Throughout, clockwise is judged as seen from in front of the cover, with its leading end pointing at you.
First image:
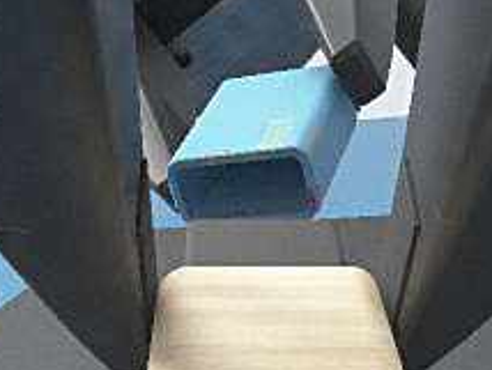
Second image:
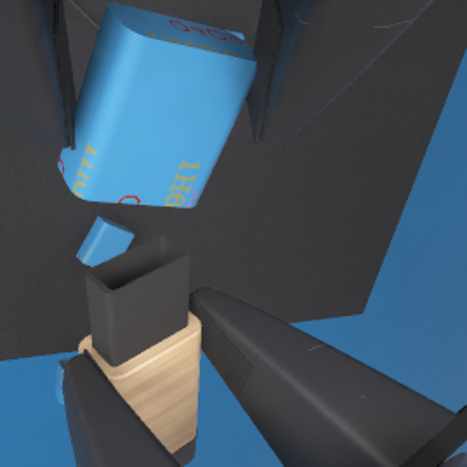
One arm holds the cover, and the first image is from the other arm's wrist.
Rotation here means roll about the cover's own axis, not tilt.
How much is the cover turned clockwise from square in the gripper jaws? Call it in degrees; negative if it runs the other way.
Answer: 21.3

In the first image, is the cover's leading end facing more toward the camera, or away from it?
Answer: toward
